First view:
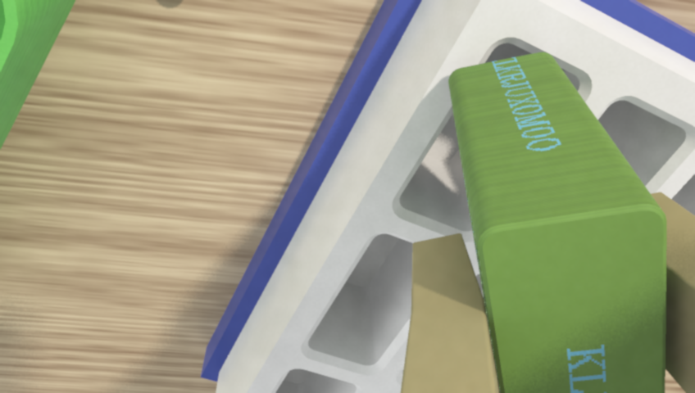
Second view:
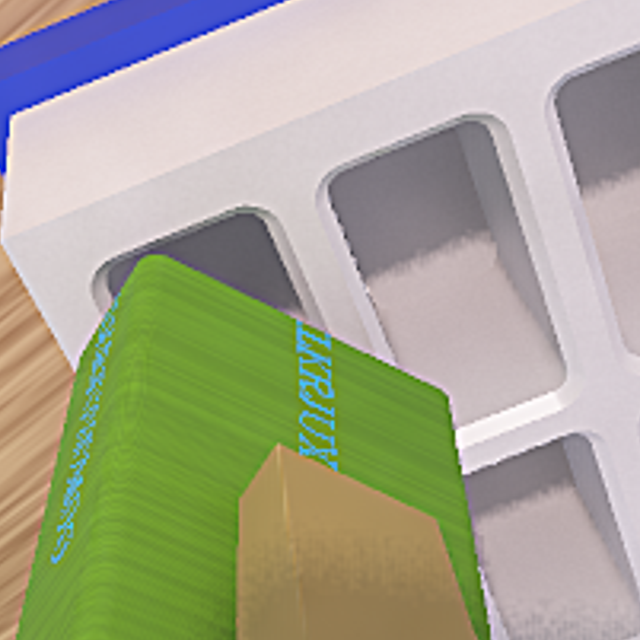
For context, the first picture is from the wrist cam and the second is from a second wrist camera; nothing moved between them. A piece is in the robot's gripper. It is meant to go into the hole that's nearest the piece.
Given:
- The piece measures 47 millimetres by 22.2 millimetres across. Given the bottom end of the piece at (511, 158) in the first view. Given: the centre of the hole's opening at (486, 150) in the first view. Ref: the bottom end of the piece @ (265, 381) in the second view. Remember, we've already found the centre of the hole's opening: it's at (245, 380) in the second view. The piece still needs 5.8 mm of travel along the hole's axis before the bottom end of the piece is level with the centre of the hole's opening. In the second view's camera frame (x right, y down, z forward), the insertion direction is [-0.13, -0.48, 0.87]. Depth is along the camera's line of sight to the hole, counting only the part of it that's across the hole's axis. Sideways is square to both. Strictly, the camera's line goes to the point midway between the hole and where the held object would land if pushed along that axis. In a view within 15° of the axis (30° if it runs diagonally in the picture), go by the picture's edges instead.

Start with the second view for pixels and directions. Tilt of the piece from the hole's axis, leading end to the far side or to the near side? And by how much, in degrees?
0°

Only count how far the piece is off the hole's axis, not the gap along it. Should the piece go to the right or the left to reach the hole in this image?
The left

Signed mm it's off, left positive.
-2.7 mm

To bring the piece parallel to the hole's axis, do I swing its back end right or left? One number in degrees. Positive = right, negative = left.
9

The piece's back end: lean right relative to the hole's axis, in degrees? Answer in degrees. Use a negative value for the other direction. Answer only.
-9

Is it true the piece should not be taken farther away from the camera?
No

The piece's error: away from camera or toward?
Toward the camera.

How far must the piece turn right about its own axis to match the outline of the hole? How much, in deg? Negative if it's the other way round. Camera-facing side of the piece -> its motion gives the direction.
39

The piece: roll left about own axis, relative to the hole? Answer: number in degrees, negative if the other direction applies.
39
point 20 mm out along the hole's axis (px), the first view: (507, 198)
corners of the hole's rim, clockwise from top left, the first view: (502, 41), (589, 84), (473, 239), (395, 209)
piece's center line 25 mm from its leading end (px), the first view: (530, 215)
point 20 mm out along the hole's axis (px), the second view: (264, 471)
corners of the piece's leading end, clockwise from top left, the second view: (149, 249), (451, 396), (368, 497), (77, 366)
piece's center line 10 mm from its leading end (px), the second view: (264, 428)
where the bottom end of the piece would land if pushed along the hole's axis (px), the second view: (259, 356)
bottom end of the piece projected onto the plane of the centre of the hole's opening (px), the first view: (504, 146)
